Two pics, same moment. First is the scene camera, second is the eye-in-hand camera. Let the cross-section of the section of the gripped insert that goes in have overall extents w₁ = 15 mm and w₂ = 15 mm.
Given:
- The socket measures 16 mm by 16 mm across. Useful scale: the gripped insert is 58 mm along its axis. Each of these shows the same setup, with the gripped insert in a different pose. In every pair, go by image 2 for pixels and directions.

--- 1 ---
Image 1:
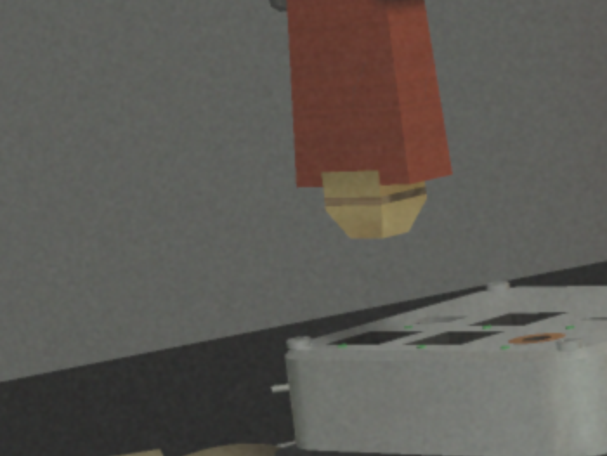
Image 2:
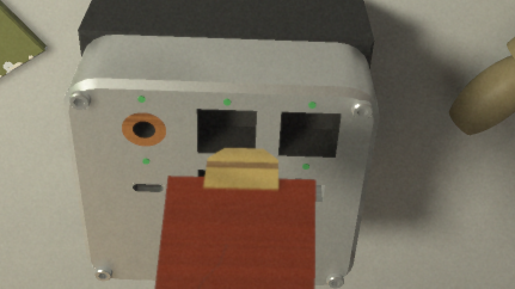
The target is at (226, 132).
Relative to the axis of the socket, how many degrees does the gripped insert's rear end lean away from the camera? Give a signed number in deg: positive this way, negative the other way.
0

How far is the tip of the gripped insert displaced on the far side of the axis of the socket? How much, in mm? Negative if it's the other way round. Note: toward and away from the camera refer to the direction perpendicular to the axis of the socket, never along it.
-14.1

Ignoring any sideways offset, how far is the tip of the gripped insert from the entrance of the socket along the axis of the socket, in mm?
24.3 mm

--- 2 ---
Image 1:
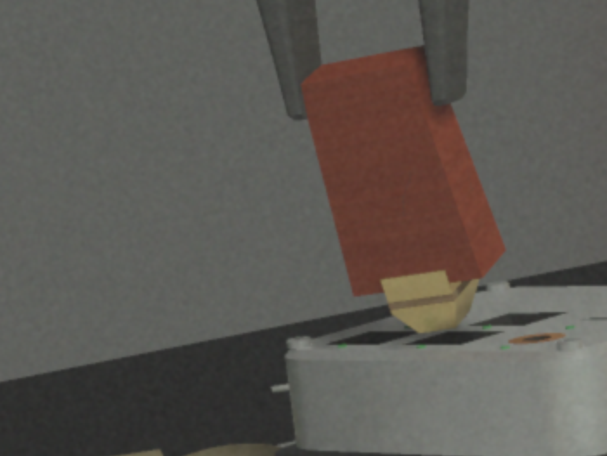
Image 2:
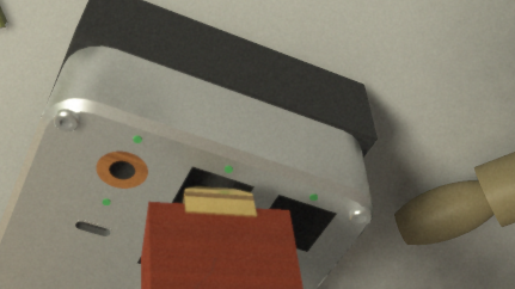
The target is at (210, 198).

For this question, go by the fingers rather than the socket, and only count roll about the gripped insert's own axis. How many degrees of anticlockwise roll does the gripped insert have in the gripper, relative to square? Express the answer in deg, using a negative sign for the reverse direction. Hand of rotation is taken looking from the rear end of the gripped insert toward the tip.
-9

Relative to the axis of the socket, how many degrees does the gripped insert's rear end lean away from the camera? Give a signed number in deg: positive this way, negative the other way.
-15

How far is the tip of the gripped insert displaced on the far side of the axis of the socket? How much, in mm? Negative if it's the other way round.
-2.8

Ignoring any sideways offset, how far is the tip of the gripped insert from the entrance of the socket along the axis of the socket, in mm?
4.0 mm

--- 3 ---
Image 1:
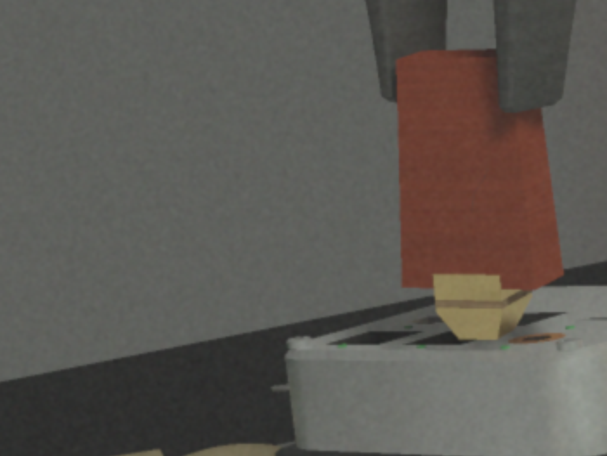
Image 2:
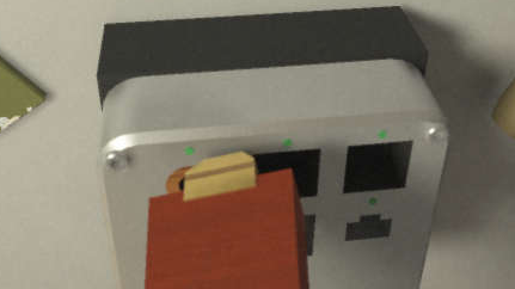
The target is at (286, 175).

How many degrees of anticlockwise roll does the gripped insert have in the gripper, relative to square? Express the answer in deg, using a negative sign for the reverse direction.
13

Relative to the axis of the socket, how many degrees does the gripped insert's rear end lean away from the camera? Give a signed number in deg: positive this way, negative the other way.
-3

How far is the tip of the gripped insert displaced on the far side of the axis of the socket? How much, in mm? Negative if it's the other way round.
-7.6

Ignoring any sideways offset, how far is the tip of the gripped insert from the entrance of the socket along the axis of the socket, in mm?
1.9 mm
